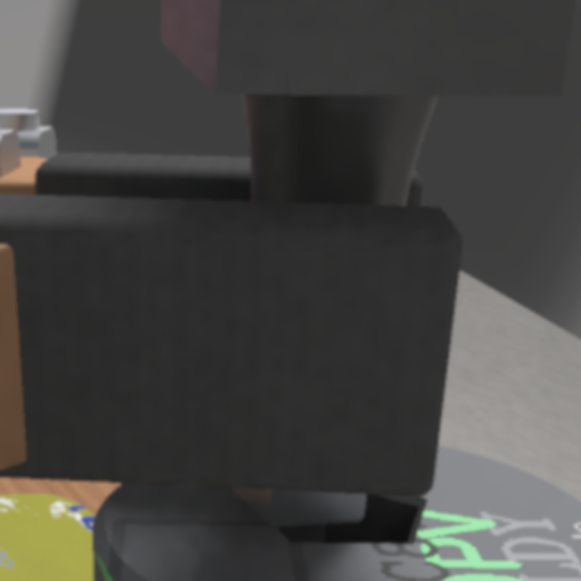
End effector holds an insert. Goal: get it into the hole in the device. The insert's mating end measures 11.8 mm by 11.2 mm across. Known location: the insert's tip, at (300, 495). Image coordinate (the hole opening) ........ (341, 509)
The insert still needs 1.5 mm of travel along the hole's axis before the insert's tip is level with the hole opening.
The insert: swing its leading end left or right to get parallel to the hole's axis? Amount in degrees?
1° right

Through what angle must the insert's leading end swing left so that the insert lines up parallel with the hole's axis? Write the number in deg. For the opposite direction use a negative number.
-1

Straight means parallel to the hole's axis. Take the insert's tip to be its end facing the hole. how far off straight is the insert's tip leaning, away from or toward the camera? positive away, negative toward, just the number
+5°

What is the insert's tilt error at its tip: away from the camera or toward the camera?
The tip is off by 5° away from the camera.

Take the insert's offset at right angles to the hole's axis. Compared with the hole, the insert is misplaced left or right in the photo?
Left

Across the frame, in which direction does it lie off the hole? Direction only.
left

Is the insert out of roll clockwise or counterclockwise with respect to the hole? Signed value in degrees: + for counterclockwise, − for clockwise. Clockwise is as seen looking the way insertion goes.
8

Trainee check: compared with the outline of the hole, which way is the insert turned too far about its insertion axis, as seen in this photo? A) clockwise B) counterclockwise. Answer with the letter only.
B
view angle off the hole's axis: 67°
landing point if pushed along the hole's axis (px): (299, 512)
